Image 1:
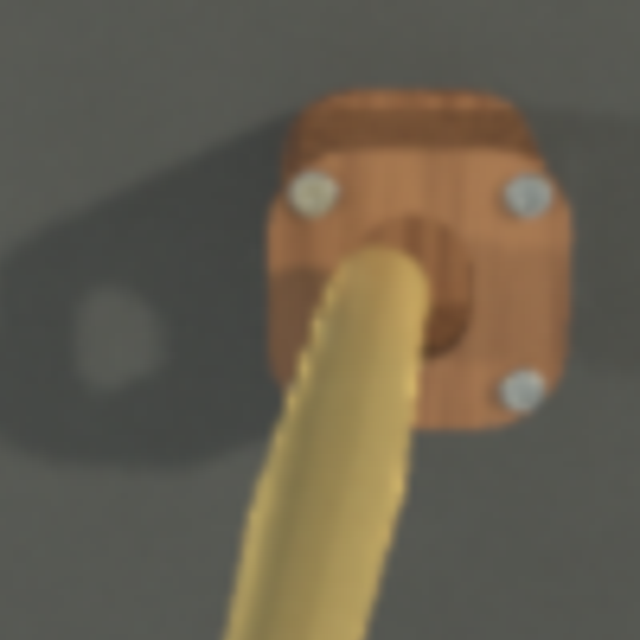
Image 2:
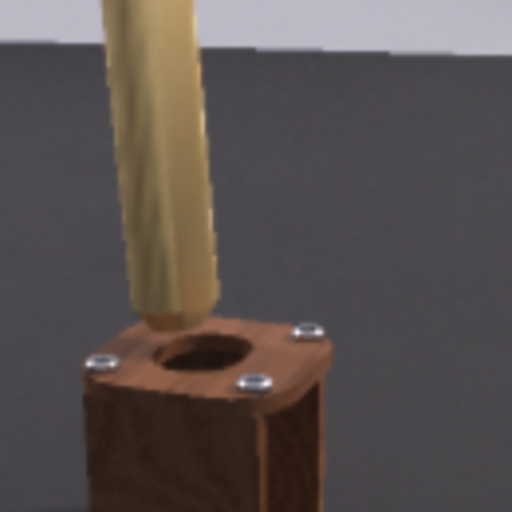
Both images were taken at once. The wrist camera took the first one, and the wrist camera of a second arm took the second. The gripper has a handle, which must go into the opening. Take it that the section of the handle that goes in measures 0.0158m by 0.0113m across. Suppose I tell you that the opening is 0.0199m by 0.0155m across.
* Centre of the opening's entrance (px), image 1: [410, 290]
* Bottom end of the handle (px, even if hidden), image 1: [373, 298]
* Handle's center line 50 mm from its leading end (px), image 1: [338, 451]
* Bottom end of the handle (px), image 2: [178, 325]
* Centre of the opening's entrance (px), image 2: [203, 352]
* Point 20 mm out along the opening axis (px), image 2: [200, 236]
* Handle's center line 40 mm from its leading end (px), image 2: [155, 83]
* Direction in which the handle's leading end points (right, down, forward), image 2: [0.08, 0.96, 0.28]
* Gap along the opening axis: 4.2 mm
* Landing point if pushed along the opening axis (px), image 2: [178, 348]
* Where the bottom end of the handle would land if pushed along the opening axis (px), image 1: [373, 288]
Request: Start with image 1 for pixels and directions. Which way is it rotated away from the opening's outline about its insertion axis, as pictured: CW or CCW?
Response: CW
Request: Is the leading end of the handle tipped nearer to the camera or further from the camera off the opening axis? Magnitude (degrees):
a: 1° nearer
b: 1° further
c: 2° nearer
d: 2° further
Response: d
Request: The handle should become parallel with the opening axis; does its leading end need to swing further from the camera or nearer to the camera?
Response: Nearer
